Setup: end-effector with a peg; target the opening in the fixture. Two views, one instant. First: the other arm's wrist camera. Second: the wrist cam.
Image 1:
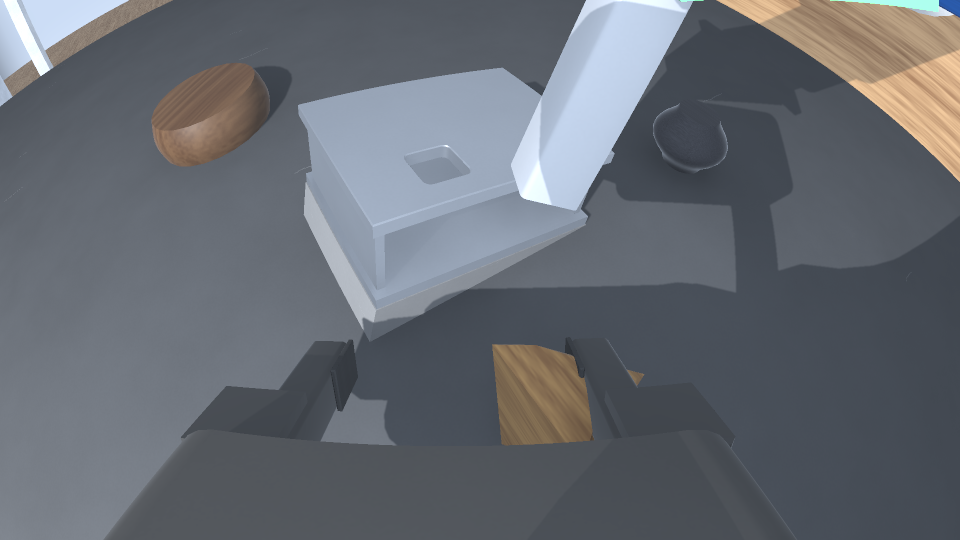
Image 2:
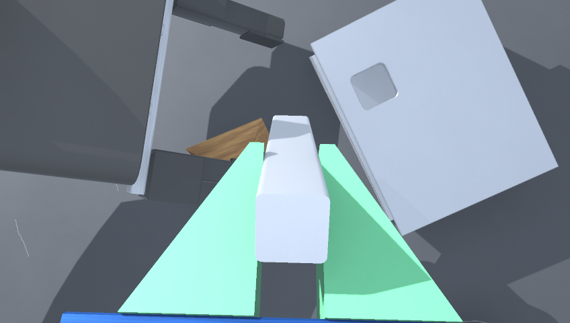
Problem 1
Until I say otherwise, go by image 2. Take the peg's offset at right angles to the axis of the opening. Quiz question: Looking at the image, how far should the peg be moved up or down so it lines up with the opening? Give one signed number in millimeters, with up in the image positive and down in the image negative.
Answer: +20 mm
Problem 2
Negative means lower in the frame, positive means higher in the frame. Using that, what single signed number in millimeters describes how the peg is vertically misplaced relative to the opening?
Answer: -20 mm
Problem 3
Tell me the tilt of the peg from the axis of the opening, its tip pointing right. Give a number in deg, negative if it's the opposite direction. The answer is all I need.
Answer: -4
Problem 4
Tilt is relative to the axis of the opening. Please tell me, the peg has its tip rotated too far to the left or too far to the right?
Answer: Too far to the left.
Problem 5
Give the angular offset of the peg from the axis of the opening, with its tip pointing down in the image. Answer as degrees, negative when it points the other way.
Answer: -11
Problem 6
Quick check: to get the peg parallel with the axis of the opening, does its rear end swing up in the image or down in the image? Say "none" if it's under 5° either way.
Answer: Up
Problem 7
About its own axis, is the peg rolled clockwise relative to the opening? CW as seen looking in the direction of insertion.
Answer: Yes
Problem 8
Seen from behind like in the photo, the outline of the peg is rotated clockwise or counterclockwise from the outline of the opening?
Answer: clockwise
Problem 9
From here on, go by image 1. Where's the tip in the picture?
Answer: [543, 186]
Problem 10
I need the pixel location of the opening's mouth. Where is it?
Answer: [437, 163]
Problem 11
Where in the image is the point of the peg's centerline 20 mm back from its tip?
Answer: [581, 111]
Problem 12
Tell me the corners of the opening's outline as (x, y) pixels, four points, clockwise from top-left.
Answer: [402, 155], [446, 144], [473, 171], [426, 185]
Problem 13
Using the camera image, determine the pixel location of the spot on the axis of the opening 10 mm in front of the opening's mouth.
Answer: [440, 136]
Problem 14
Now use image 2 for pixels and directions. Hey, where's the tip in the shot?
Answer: [290, 133]
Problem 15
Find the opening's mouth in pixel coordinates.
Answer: [374, 86]
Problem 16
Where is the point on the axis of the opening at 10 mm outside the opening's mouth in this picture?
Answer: [377, 83]
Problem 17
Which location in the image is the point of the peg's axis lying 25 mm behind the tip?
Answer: [290, 148]
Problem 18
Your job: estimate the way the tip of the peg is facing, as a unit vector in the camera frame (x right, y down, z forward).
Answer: [0.02, -0.26, 0.97]
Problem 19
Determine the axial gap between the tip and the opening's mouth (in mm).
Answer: 21
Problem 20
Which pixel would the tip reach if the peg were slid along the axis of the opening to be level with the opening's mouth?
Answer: [293, 133]
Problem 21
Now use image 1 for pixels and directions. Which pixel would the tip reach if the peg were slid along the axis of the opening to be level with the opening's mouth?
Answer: [523, 247]
